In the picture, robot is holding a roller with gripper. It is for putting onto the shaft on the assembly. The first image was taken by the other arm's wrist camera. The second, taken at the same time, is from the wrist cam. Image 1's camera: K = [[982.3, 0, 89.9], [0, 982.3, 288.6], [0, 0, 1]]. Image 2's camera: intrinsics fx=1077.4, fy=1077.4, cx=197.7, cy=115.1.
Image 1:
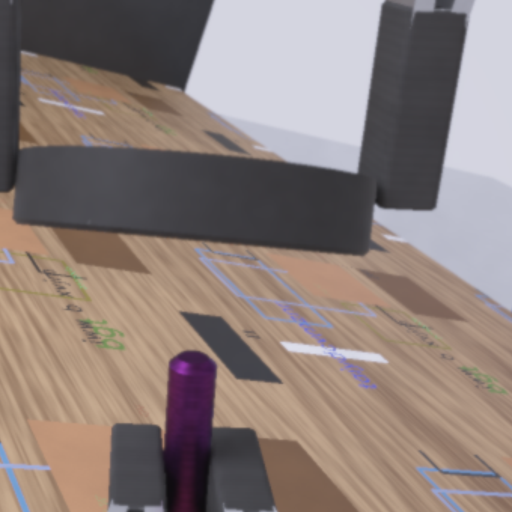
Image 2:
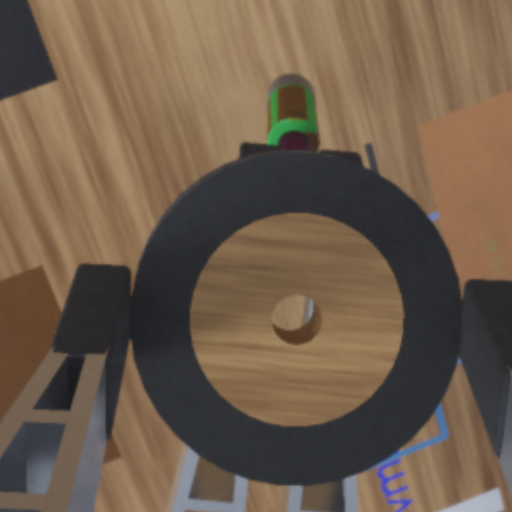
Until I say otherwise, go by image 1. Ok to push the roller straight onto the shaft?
No. Tilt the roller's tail end 19° toward the viewer, pivoting on its leading end. Shift the roller 2.2 mm to the right and 0.7 mm away from the viewer. Then slide it straight on.
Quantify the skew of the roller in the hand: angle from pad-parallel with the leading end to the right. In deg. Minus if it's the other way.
-3
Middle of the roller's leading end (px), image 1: [187, 240]
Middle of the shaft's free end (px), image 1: [193, 356]
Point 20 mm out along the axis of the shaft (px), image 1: [201, 242]
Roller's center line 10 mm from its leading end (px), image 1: [193, 176]
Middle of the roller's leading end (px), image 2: [289, 306]
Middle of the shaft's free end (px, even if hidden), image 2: [299, 252]
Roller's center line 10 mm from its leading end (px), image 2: [296, 318]
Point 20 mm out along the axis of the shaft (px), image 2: [302, 303]
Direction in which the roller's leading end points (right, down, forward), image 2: [-0.02, -0.02, 1.00]
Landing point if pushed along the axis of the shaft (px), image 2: [287, 254]
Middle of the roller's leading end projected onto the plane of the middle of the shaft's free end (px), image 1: [180, 357]
